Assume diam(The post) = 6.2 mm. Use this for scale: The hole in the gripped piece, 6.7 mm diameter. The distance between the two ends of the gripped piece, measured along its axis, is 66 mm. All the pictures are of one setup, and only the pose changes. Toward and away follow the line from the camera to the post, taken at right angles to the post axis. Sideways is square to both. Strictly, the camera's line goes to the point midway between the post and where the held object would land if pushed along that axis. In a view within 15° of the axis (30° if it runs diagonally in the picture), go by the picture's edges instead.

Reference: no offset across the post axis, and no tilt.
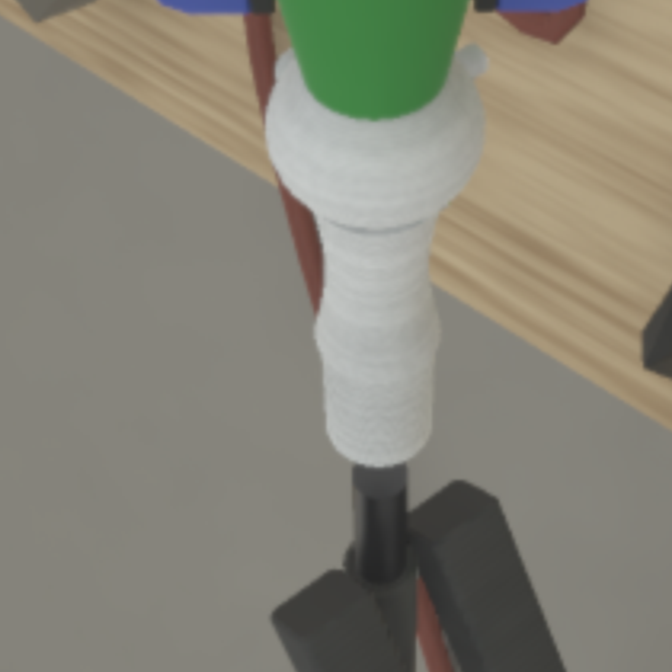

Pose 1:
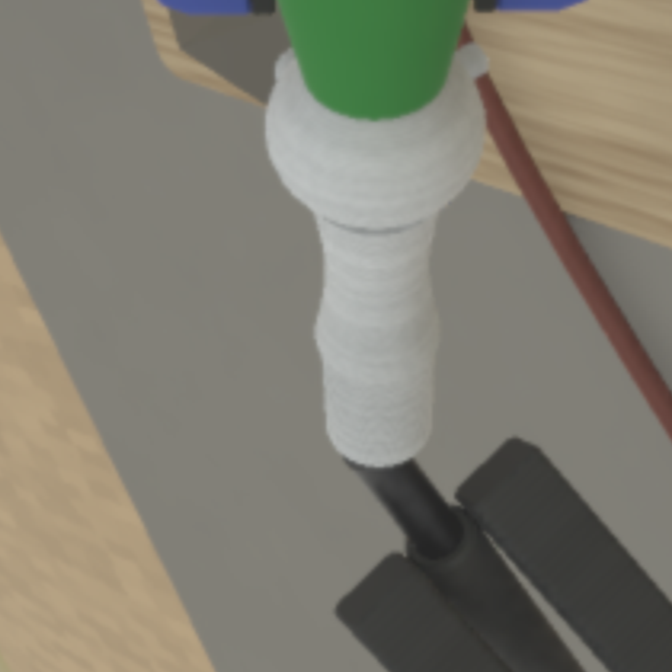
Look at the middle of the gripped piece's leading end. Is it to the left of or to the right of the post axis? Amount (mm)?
2 mm right
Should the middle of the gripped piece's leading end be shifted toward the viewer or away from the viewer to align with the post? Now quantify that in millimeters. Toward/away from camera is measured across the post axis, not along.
2 mm away
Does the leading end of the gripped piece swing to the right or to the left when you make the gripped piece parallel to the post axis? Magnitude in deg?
18.3 degrees right
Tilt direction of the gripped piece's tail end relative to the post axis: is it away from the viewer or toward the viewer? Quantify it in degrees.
13.8 degrees toward
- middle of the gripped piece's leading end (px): [379, 422]
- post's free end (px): [368, 445]
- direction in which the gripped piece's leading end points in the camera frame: [-0.01, 0.59, 0.81]

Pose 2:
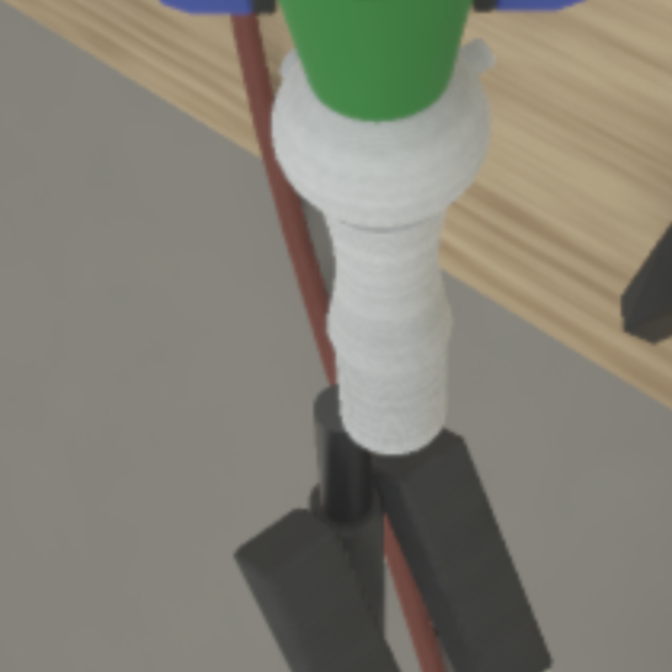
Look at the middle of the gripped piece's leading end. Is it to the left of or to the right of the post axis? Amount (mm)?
5 mm right
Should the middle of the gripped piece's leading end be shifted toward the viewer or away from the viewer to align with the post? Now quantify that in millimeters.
4 mm away
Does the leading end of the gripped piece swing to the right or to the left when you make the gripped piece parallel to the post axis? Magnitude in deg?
1.3 degrees left
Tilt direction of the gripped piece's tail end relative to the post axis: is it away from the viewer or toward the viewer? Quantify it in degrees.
1.6 degrees toward
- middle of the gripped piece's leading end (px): [393, 410]
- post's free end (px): [341, 407]
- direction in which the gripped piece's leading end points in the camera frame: [0.02, 0.56, 0.83]

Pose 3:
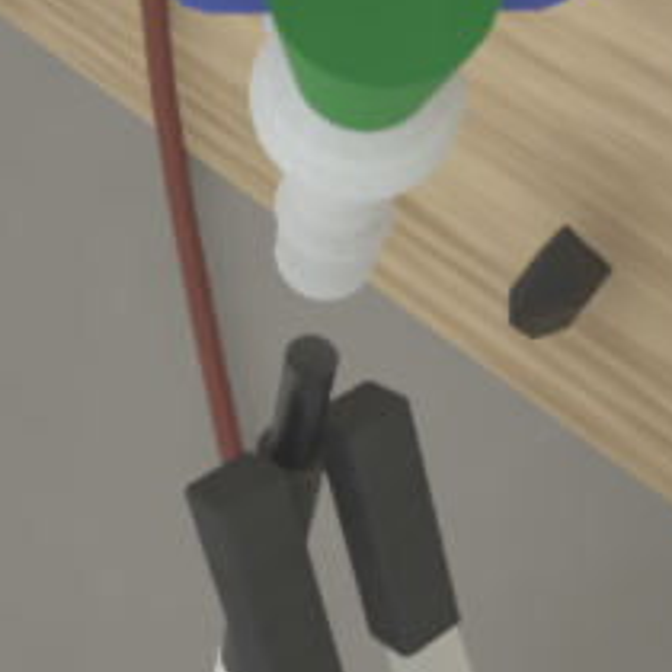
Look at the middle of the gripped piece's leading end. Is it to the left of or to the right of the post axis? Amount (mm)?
1 mm left
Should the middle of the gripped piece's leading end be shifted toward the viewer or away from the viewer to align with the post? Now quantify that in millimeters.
5 mm toward
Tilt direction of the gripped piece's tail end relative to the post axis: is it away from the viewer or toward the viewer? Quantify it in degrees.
21.8 degrees toward
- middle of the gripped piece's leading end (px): [325, 252]
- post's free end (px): [312, 356]
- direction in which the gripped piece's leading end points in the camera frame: [-0.11, 0.24, 0.96]

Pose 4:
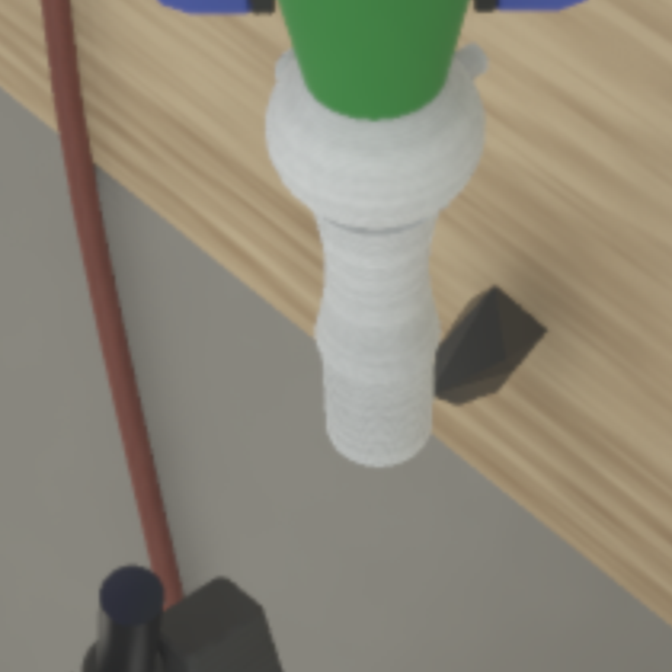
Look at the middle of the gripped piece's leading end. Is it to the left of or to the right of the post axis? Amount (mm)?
20 mm right
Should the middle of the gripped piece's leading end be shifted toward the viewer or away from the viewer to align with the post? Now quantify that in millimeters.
24 mm toward
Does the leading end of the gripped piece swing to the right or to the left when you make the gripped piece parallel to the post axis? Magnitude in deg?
10.6 degrees left
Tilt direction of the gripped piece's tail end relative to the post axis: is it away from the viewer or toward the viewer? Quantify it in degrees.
2.0 degrees away
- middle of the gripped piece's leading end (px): [379, 422]
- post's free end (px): [132, 595]
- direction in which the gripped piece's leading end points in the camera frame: [-0.01, 0.59, 0.81]

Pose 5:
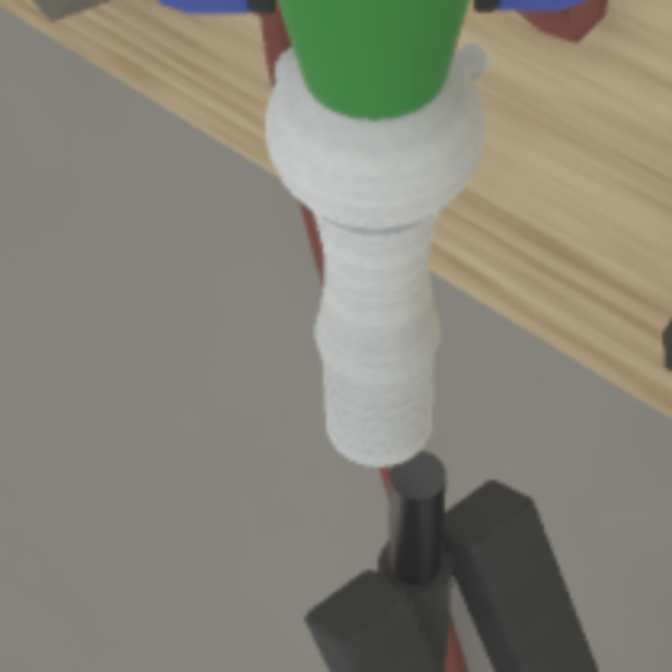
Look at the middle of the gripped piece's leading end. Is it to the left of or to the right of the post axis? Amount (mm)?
4 mm left
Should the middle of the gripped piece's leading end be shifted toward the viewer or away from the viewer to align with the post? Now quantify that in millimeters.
1 mm toward
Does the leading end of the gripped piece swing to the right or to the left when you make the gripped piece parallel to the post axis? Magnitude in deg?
0.0 degrees
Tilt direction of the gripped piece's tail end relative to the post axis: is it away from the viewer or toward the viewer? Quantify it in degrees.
0.0 degrees
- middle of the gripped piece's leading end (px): [379, 422]
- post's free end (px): [417, 474]
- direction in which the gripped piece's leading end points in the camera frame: [-0.01, 0.59, 0.81]

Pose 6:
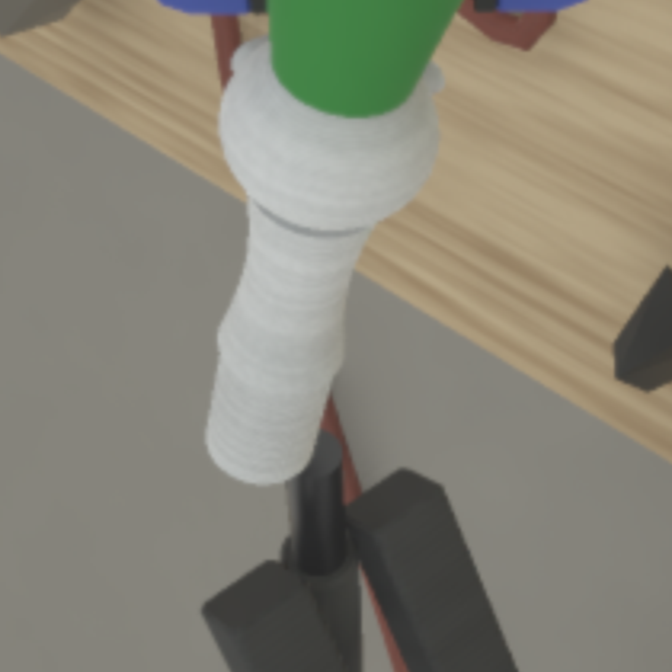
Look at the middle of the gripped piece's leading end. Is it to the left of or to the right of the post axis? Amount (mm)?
5 mm left
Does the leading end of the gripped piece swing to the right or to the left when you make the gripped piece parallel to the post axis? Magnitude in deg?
11.1 degrees right
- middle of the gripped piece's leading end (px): [259, 440]
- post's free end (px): [312, 453]
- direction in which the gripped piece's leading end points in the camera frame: [-0.20, 0.62, 0.76]

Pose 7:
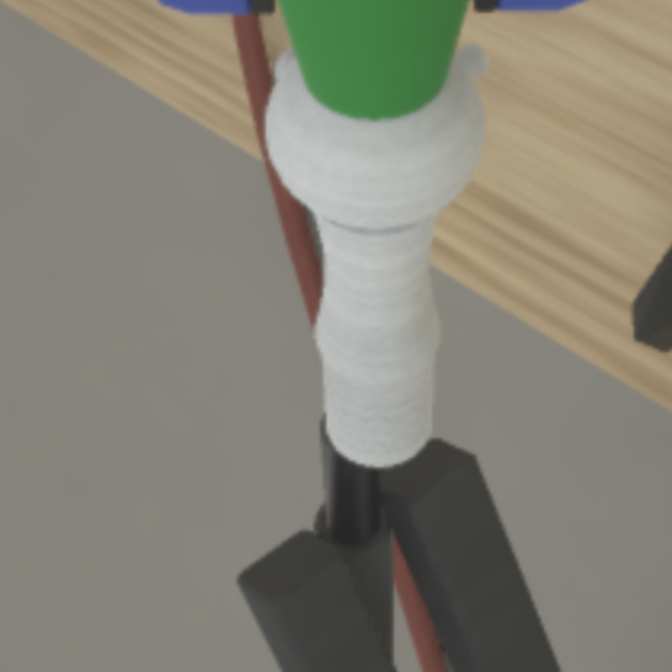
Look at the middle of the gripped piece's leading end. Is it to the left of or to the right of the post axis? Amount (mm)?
3 mm right
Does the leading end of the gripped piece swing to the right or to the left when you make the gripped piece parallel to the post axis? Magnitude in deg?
0.0 degrees
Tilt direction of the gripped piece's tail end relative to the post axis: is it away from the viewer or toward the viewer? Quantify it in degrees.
0.0 degrees
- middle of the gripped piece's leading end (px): [379, 422]
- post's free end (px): [349, 426]
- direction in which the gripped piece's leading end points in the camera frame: [-0.01, 0.59, 0.81]
